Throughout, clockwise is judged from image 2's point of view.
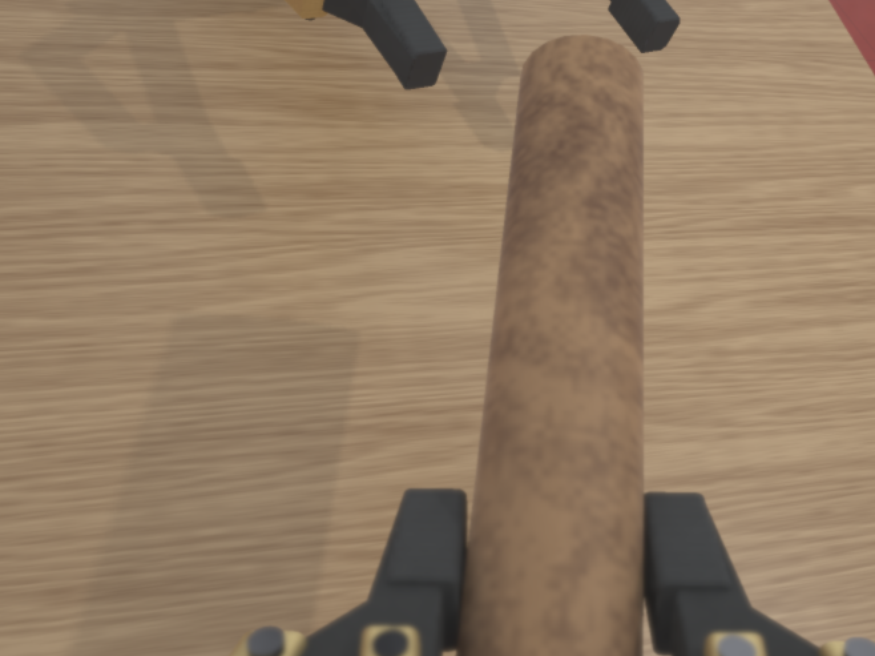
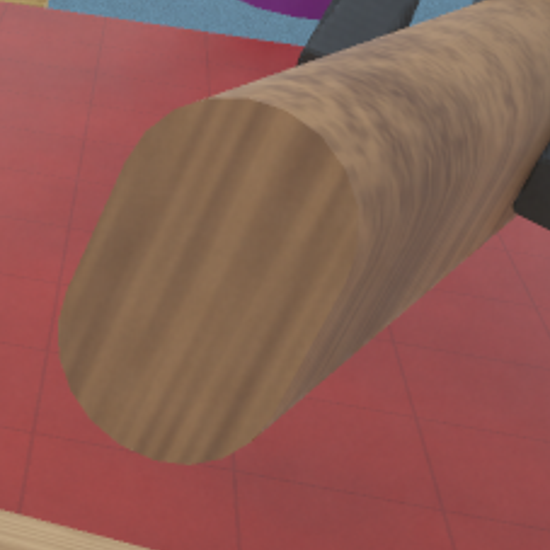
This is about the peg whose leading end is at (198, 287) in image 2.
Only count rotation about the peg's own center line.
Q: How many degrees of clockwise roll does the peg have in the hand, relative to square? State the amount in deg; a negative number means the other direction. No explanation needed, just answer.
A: 0.1
